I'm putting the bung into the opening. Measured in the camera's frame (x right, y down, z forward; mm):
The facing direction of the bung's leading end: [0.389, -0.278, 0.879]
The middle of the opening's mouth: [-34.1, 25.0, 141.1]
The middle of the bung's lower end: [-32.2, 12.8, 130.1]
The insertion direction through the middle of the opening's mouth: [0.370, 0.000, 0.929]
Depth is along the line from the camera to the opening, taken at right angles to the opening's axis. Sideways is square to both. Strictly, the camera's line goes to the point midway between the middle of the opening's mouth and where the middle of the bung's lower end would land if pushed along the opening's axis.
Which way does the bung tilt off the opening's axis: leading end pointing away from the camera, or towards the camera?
towards
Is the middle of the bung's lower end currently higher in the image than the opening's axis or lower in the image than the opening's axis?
higher
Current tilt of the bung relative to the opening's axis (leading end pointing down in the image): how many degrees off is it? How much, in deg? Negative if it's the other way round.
-15.2
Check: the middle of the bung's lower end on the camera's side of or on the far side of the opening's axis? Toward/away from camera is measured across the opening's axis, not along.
camera's side
